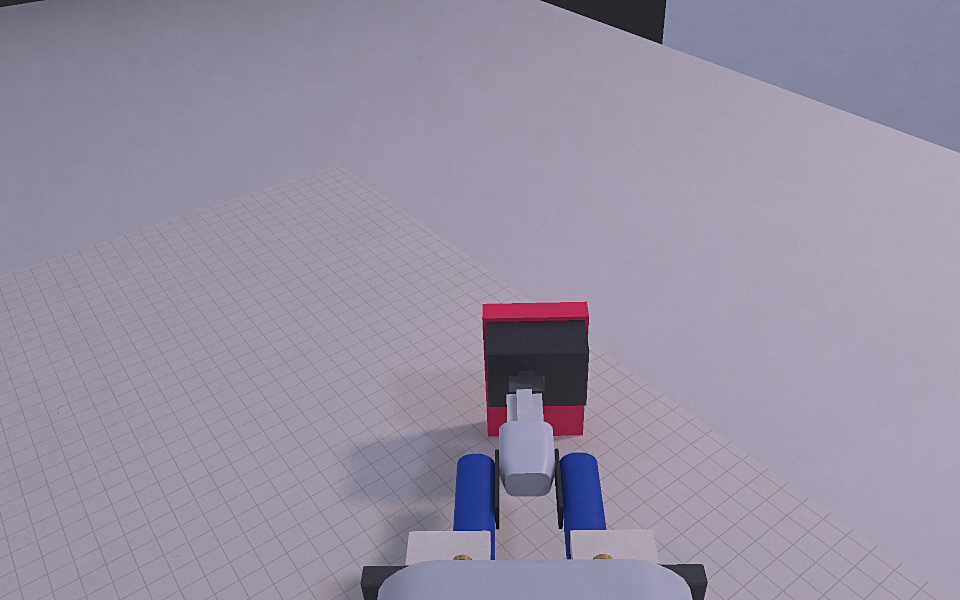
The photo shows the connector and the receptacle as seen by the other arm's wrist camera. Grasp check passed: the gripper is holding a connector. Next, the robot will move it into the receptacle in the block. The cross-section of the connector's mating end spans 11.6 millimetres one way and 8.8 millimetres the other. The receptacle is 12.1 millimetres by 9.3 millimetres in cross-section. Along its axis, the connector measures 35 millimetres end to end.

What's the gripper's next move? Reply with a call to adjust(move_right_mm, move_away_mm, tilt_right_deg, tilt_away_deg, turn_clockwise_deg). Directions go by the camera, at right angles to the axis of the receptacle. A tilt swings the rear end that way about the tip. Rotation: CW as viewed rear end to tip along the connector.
adjust(1.1, -0.3, 0, -3, 0)

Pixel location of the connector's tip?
[524, 400]

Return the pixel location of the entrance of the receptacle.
[526, 383]

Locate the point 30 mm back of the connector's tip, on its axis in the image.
[527, 472]

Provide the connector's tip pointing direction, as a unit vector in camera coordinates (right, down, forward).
[0.02, -0.61, 0.79]

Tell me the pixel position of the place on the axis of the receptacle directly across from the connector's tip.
[527, 399]

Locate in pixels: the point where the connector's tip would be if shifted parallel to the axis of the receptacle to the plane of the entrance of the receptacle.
[523, 384]

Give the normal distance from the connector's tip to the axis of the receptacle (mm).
1 mm

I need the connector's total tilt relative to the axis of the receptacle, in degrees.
2.7°
